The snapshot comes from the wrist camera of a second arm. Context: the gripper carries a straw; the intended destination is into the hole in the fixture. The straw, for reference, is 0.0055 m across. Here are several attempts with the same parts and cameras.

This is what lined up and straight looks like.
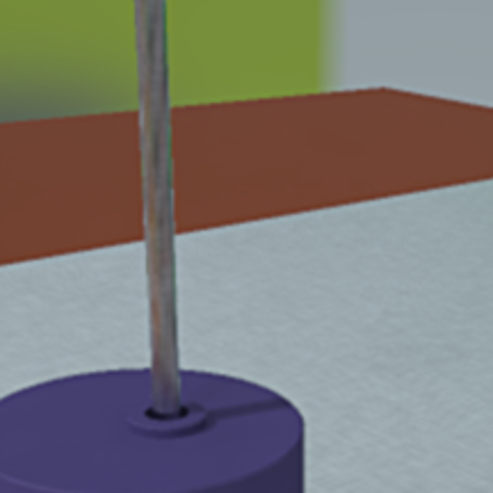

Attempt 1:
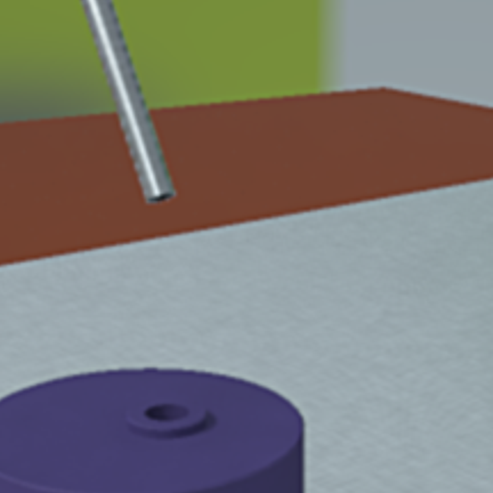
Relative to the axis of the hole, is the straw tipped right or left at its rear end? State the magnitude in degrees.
16 degrees left
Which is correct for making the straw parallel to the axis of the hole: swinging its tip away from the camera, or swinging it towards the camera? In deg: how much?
28 degrees away
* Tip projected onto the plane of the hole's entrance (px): [169, 414]

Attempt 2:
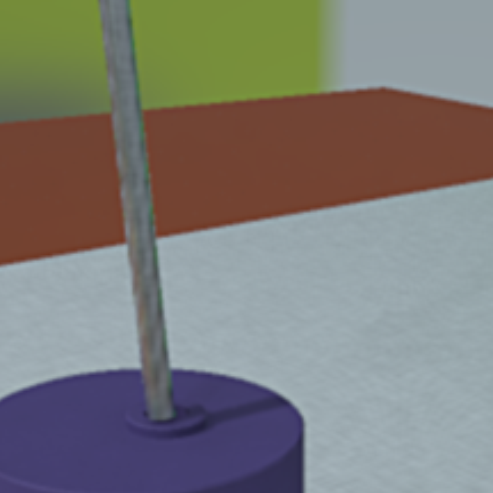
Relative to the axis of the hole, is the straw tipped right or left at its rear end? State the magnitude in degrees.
4 degrees left
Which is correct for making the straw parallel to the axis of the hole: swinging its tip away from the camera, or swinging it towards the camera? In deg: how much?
9 degrees away
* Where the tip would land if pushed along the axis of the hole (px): [161, 419]

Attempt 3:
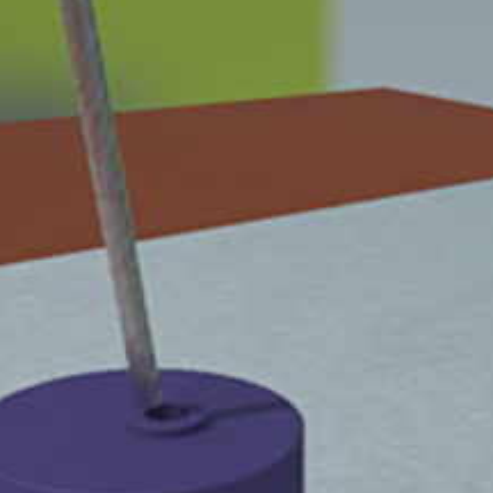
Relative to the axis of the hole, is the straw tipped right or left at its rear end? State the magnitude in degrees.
7 degrees left
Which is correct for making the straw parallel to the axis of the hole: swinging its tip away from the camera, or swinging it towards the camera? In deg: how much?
3 degrees towards
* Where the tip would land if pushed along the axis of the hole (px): [149, 416]

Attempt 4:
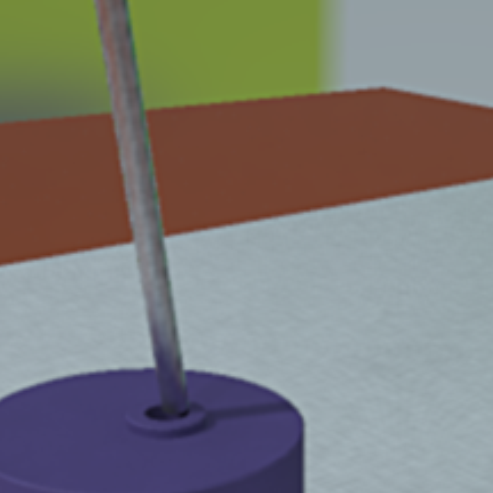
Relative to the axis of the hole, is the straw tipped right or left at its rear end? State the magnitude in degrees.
6 degrees left
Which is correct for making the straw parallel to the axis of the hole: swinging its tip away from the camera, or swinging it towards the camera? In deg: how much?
9 degrees towards
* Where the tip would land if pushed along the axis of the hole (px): [175, 409]
